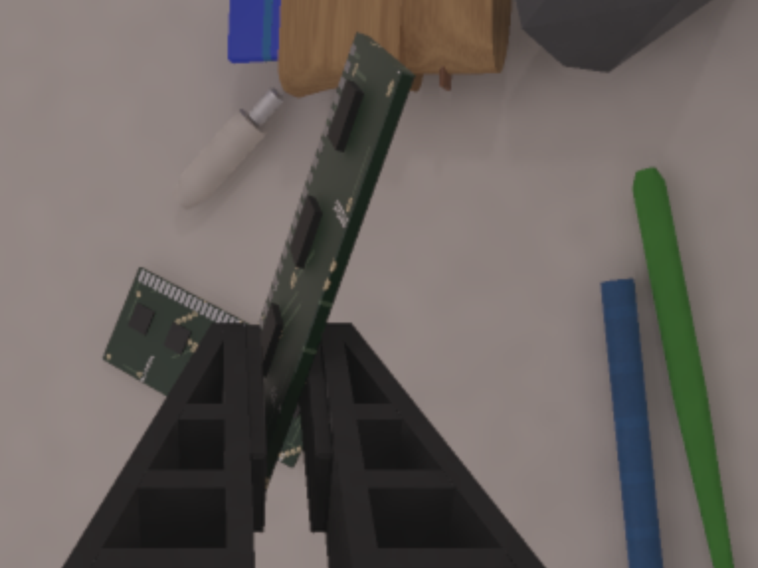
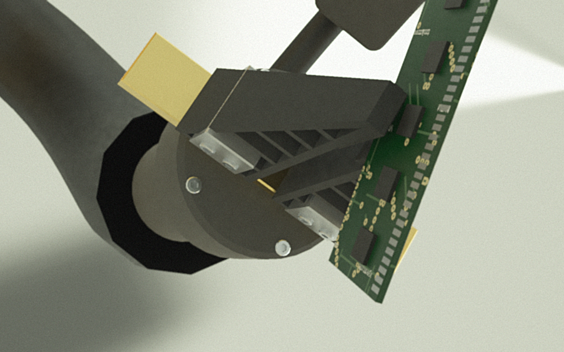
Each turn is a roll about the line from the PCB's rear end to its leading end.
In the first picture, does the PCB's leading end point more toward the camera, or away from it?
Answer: Away

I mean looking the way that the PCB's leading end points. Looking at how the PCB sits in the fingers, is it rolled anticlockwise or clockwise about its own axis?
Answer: Clockwise
